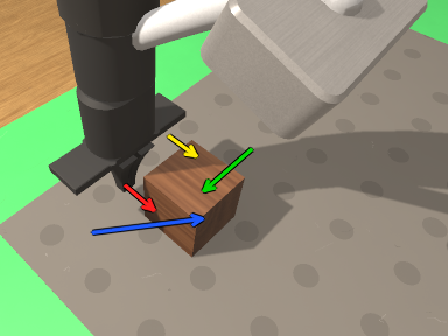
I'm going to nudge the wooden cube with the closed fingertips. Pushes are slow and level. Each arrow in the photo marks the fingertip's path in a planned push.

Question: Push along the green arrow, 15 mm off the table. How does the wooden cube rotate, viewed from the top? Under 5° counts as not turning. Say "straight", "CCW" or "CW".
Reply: straight
